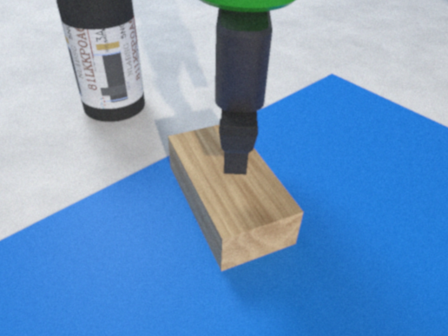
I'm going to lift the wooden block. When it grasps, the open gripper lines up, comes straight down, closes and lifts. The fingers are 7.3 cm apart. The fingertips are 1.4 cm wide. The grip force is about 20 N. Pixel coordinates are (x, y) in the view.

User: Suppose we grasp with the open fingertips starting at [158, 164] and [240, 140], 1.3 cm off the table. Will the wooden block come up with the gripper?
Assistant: Yes.
